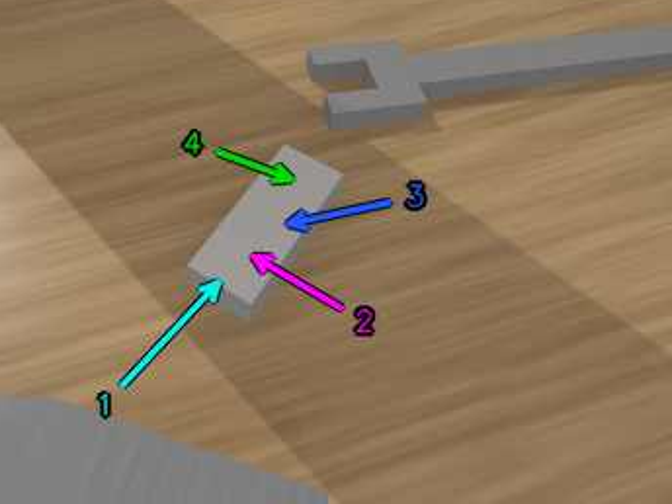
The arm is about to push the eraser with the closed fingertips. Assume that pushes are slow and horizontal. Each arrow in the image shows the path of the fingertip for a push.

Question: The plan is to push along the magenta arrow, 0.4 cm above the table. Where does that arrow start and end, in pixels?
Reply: From [340, 308] to [254, 256]

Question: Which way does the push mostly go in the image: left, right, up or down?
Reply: left

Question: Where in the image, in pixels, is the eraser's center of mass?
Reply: [268, 227]

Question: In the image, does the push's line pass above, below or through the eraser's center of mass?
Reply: Below it

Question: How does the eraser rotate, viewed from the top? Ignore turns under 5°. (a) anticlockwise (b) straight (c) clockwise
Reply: c
